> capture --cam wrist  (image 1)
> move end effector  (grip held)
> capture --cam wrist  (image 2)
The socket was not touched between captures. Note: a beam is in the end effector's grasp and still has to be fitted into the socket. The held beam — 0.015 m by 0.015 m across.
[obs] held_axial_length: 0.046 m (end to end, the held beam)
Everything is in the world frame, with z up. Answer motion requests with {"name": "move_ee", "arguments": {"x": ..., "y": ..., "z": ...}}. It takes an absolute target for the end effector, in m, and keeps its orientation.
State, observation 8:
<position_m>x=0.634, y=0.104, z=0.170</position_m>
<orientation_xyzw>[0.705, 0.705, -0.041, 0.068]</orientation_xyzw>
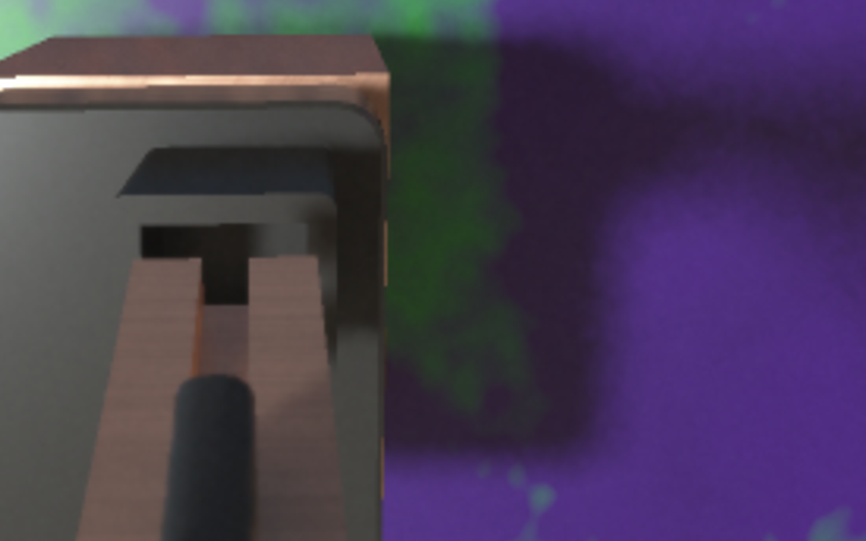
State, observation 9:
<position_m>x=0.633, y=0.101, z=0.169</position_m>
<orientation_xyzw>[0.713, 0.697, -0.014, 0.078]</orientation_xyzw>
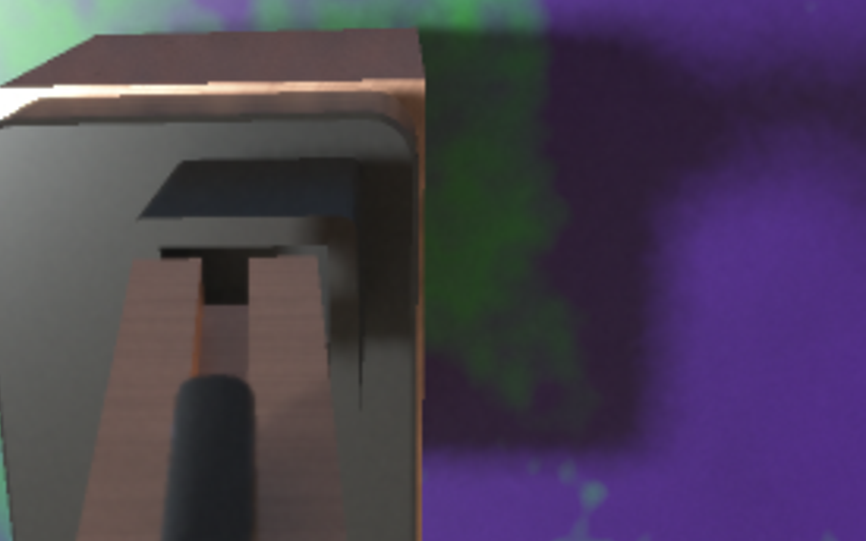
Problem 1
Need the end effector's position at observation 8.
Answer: x=0.634, y=0.104, z=0.170
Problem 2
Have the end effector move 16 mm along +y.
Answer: {"name": "move_ee", "arguments": {"x": 0.633, "y": 0.117, "z": 0.169}}
